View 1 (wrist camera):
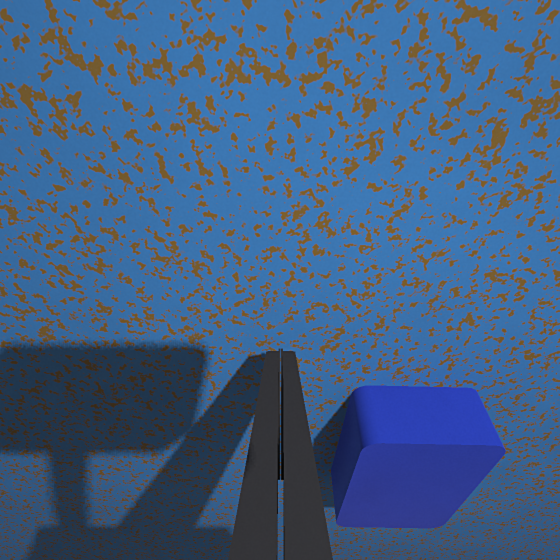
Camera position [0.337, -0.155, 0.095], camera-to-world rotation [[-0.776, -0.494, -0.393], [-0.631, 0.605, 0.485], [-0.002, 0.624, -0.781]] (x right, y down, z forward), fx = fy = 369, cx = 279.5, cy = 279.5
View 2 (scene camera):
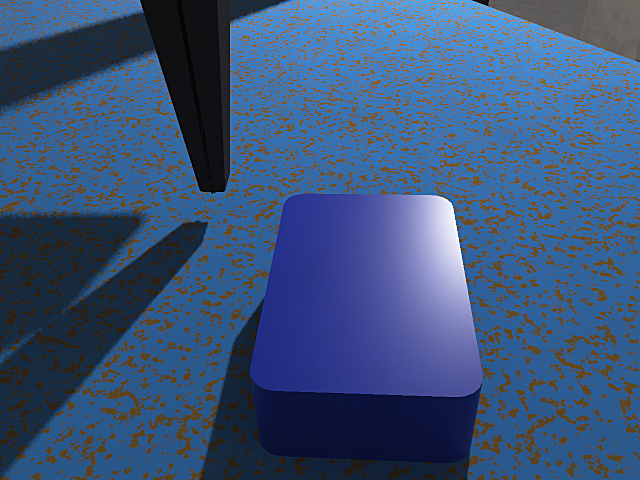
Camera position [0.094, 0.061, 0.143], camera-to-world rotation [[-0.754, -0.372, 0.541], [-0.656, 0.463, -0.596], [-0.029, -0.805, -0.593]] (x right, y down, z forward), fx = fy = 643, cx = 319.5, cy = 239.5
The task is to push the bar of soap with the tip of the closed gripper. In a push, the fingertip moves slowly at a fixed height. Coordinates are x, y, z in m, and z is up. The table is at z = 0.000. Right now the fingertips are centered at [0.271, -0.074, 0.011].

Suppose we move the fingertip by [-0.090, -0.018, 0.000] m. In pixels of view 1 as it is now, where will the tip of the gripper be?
[471, 425]

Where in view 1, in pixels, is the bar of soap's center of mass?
[401, 464]

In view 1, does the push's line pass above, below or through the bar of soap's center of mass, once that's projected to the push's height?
Above it

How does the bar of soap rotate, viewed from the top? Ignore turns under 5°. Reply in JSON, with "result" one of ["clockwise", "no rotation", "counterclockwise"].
{"result": "clockwise"}
